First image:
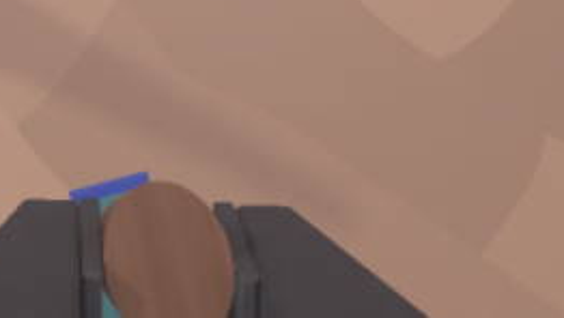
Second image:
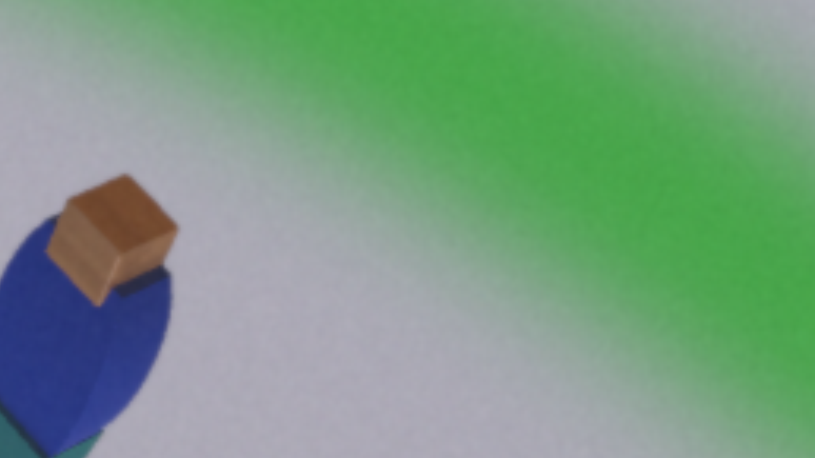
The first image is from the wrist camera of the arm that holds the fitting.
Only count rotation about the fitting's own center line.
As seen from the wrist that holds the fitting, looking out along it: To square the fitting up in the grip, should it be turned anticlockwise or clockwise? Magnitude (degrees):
Clockwise, 16°
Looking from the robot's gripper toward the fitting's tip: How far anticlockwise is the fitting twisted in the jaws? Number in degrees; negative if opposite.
16
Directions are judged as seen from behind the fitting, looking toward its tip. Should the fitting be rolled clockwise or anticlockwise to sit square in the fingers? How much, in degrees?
Clockwise, 16°
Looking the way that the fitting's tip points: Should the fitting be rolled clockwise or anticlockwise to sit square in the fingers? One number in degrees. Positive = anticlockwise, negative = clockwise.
-16
